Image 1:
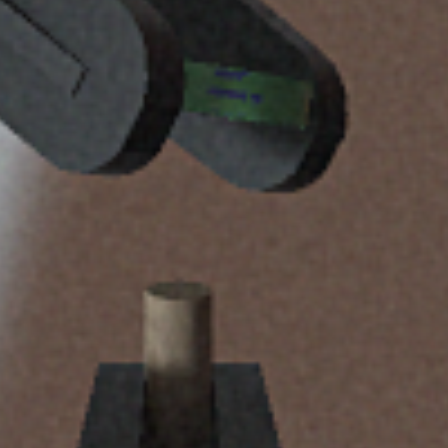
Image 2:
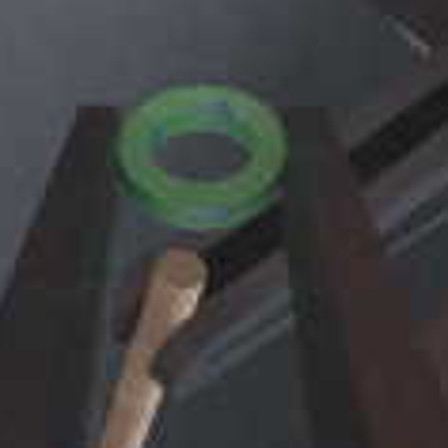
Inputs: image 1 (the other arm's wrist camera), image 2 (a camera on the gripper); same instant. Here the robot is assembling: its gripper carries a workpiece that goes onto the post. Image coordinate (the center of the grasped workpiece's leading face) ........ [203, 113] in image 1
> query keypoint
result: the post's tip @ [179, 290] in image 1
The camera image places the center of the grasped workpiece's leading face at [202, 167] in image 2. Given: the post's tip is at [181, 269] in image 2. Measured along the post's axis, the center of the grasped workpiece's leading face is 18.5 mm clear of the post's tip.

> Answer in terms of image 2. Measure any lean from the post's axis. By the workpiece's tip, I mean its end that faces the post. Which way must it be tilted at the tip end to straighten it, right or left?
left
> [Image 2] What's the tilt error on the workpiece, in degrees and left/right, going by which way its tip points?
12° right
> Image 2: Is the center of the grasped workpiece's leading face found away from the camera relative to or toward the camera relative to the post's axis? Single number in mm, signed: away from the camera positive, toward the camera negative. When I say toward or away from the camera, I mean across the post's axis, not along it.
1.8
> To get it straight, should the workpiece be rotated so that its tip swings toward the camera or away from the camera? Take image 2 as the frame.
Toward the camera
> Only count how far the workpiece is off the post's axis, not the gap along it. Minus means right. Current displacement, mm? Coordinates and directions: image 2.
1.6 mm
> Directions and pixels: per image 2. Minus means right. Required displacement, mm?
-1.6 mm
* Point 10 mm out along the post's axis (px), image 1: [179, 195]
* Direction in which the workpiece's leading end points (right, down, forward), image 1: [-0.15, 0.98, 0.08]
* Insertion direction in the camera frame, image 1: [0.00, 0.97, 0.24]
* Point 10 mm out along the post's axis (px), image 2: [197, 224]
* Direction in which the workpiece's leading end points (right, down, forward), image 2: [-0.01, 0.77, 0.64]
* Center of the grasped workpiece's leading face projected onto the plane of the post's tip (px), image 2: [173, 255]
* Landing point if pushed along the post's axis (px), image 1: [202, 292]
